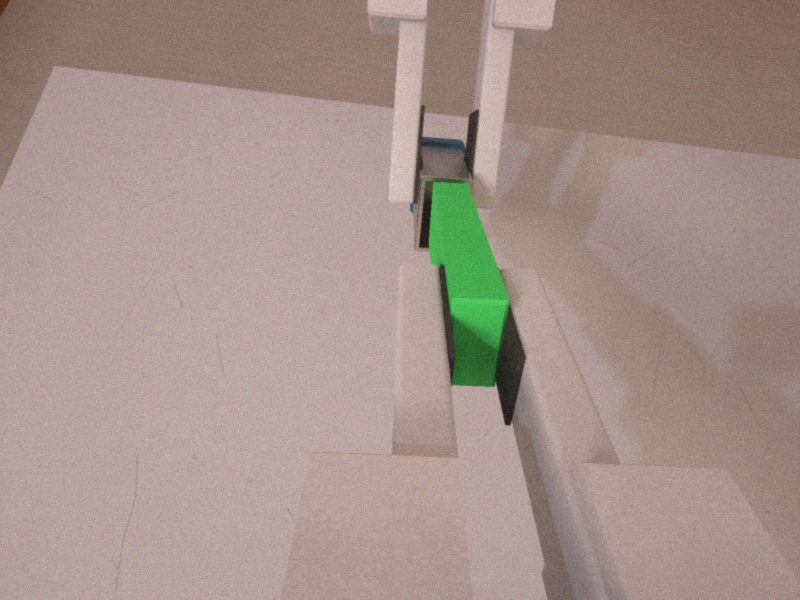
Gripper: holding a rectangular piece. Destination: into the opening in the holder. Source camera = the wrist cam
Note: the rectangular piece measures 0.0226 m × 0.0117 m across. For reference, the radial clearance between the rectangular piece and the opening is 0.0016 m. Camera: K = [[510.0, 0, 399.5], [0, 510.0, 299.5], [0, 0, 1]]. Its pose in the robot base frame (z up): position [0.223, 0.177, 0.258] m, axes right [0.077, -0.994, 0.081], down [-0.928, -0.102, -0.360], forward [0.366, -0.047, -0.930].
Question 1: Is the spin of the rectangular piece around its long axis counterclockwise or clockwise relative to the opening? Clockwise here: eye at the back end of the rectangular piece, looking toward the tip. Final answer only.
Counterclockwise
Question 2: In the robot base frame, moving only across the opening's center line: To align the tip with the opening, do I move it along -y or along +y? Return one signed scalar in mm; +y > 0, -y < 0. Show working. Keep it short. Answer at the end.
Move right ≈ -1.9 mm, along [0.18, -0.95, 0.24]
Move farther from the camera ≈ 1.8 mm, along [-0.57, -0.30, -0.76]
y: -1.9 × -0.95 + 1.8 × -0.3 = 1.3 mm
Answer: 1.3
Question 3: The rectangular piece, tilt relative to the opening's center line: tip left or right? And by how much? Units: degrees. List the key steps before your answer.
Tip at (447, 213)
50 mm back along its center line: (460, 277)
If it were straight, that would be at (459, 283)
The difference has a component of 2.1 px right
At about 3.72 px/mm, that's 2.1 / 3.72 = 0.6 mm
Its back end leans asin(0.6 / 50) = 1° that way, so its tip points left
Answer: 1 degree left
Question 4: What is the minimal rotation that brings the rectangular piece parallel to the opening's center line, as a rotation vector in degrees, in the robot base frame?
[0, -2, 0]
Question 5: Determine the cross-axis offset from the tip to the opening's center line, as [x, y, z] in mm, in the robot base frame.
[-1.4, 1.3, -1.8]
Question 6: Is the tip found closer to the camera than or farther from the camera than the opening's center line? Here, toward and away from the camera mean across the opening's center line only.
Closer
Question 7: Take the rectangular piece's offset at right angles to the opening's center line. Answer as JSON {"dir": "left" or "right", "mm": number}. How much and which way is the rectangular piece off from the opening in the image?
{"dir": "right", "mm": 1.9}
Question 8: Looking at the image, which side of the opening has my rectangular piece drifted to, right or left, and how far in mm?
Right, 1.9 mm
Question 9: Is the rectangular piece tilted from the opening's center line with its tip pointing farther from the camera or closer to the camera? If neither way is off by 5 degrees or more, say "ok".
ok
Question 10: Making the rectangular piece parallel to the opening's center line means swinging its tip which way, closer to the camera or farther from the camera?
Closer
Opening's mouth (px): (442, 216)
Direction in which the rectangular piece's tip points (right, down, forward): [0.01, -0.49, 0.87]
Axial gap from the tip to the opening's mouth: 2.1 mm
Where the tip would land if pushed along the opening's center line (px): (447, 211)
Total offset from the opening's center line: 2.6 mm
